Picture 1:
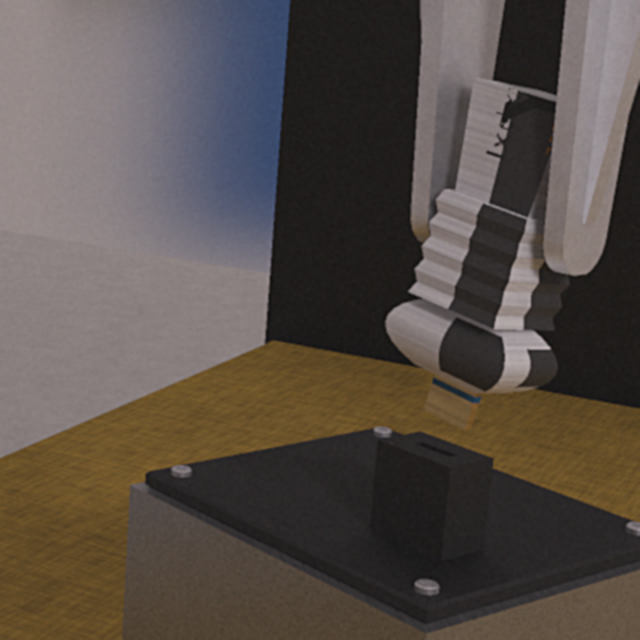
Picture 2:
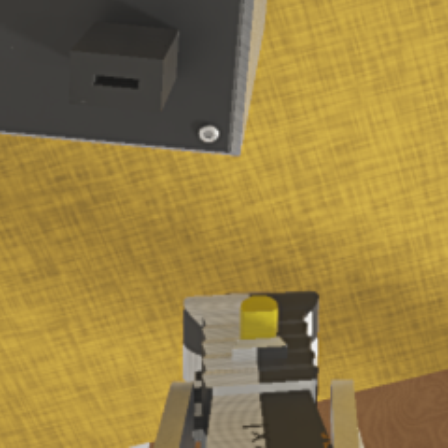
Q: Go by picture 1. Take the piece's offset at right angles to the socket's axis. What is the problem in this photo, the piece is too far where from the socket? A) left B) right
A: B
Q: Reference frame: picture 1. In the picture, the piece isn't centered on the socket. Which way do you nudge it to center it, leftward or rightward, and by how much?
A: Leftward, 2 mm
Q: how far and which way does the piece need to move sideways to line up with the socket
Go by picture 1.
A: 2 mm left
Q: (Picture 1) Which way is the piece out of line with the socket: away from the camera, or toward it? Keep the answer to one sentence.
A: It is out of line toward the camera.
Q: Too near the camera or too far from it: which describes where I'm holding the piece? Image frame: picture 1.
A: Too near the camera.
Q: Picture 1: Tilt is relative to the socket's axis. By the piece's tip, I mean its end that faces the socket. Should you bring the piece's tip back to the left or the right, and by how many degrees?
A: The right, 11°
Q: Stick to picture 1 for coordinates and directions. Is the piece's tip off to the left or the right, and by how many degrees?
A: The left, 11°
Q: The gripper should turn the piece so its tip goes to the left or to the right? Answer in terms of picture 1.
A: So the tip goes to the right.
